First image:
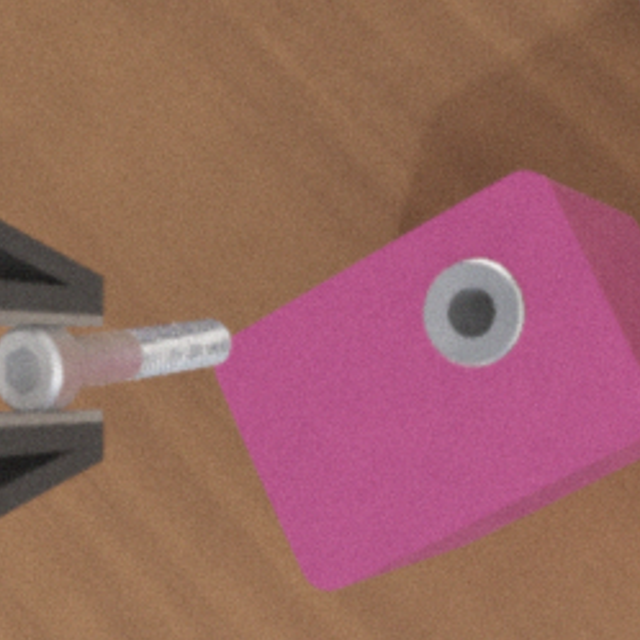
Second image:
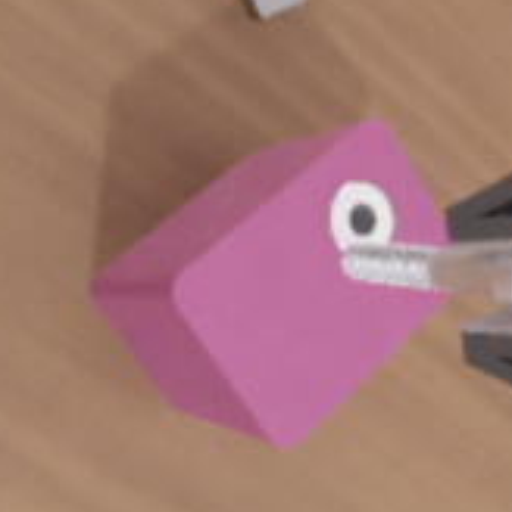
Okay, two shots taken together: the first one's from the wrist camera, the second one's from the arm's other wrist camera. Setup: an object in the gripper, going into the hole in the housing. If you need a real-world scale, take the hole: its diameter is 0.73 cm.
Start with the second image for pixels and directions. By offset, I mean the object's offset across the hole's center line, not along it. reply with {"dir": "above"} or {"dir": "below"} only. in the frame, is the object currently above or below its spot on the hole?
{"dir": "below"}

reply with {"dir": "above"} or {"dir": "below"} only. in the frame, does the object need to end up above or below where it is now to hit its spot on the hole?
{"dir": "above"}

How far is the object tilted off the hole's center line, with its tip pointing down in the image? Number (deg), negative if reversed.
-5.2

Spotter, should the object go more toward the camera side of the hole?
No

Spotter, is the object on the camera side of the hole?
Yes

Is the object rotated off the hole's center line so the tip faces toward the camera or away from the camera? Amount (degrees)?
Toward, 1.5 degrees

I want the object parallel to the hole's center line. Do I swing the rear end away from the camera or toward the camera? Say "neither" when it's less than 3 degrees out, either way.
neither
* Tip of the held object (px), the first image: [211, 341]
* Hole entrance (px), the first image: [471, 312]
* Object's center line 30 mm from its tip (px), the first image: [75, 362]
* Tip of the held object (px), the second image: [356, 259]
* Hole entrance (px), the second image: [362, 219]
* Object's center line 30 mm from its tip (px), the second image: [490, 274]
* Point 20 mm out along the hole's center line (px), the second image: [424, 213]
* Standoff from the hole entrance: 30.7 mm
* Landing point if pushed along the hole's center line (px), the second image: [264, 263]
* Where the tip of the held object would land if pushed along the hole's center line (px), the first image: [319, 345]

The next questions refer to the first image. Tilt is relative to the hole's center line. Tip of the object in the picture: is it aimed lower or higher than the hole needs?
higher

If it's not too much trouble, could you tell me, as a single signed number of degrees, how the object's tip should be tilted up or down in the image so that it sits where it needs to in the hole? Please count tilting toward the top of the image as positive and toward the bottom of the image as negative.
-5.3°
